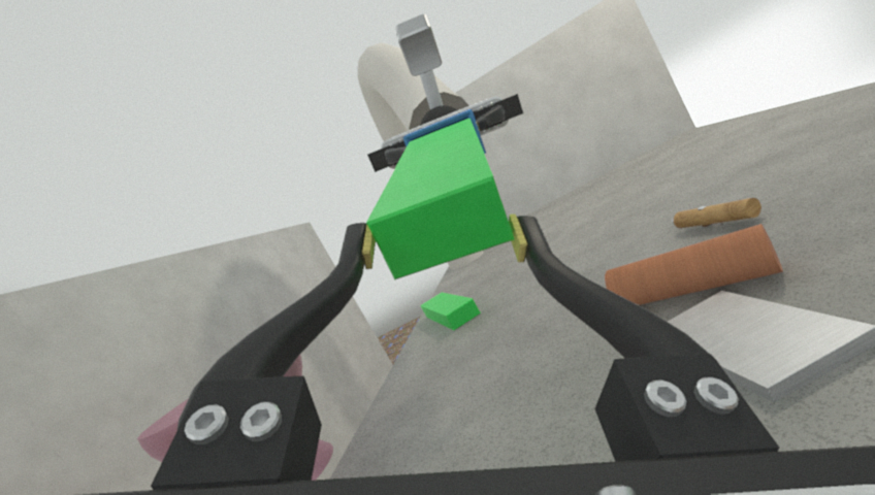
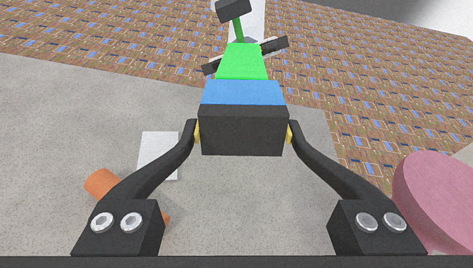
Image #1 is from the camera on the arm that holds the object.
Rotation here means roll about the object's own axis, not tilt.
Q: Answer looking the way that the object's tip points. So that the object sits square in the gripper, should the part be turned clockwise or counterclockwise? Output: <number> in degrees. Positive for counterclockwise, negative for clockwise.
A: -20

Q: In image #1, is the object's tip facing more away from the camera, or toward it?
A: away

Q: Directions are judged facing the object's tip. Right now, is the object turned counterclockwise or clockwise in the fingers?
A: clockwise

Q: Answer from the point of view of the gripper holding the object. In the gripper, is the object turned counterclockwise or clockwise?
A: counterclockwise
